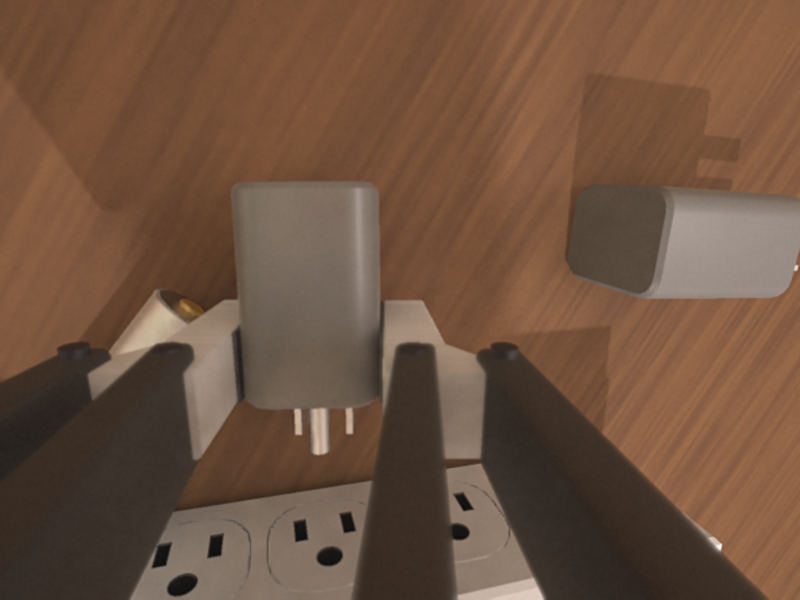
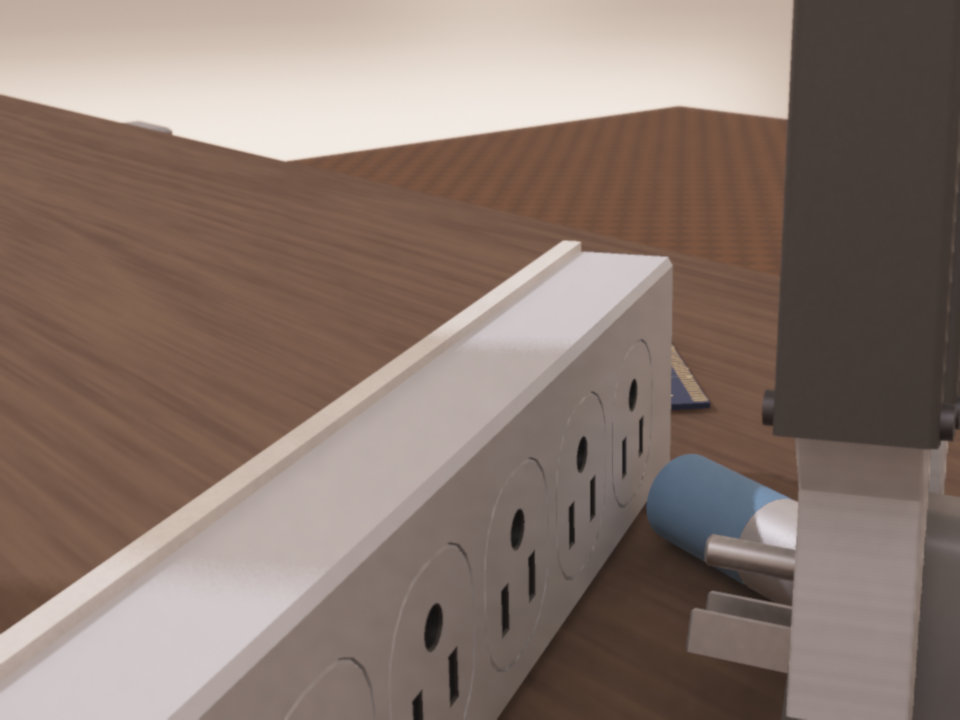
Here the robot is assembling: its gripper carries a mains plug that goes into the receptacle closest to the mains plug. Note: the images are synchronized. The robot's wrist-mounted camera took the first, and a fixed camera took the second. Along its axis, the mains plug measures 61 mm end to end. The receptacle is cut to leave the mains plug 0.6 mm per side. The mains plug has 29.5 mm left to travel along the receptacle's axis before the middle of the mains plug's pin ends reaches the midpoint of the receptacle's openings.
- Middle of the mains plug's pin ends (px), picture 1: x=323, y=439
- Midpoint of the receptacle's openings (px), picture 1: x=326, y=539
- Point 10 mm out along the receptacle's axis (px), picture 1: x=325, y=506
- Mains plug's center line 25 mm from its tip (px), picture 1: x=319, y=340
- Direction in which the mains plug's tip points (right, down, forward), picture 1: [0.01, 0.98, 0.19]
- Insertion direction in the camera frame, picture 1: [0.00, 0.97, 0.25]
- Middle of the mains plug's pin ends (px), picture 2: x=702, y=587
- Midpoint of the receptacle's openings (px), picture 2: x=518, y=563
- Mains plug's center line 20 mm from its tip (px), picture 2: x=836, y=613
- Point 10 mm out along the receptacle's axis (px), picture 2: x=578, y=572
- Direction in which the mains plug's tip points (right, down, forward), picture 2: [-0.93, -0.14, 0.33]
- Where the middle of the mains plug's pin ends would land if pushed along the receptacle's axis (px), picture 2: x=518, y=561
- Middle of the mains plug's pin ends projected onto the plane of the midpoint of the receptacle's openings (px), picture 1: x=326, y=540

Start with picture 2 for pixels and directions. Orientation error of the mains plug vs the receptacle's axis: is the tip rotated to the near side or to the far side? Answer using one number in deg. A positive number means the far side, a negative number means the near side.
-1

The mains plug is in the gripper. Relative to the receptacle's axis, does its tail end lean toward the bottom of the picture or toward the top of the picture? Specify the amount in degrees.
3° down

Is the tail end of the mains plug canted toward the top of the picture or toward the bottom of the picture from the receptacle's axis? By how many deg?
3° down

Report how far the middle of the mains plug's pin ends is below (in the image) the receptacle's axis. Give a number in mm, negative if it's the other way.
-0.4

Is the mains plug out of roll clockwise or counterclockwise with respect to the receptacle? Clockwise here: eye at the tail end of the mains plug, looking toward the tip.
Clockwise

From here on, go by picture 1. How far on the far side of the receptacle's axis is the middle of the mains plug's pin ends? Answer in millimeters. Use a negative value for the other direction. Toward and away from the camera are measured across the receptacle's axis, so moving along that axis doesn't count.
-0.4
